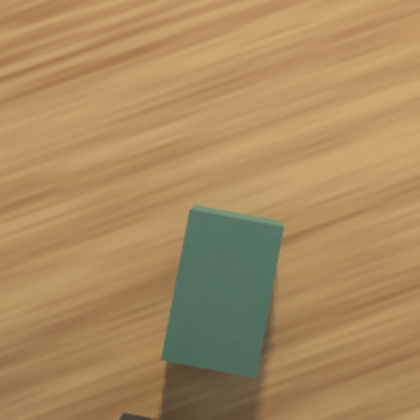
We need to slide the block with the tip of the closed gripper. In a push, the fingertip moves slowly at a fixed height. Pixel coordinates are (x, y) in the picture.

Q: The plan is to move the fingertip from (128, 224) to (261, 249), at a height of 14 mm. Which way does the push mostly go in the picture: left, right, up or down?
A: right

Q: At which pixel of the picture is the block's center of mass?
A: (223, 286)

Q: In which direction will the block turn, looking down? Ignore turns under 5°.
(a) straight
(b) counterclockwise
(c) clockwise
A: c
